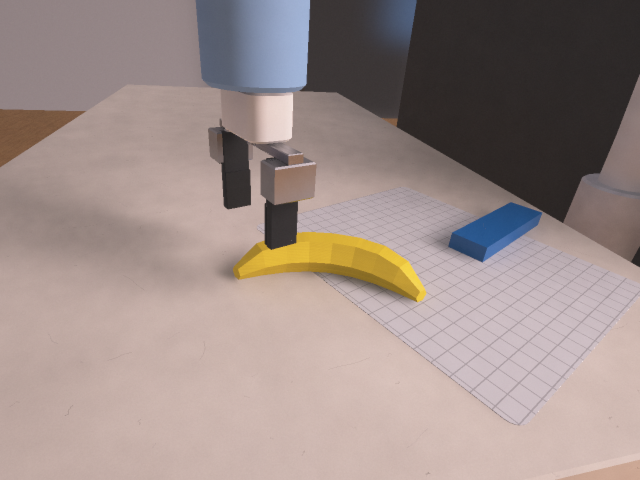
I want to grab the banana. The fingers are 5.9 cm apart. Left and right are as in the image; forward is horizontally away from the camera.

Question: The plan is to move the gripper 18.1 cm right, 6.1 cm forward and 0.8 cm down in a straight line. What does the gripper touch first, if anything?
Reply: Nothing
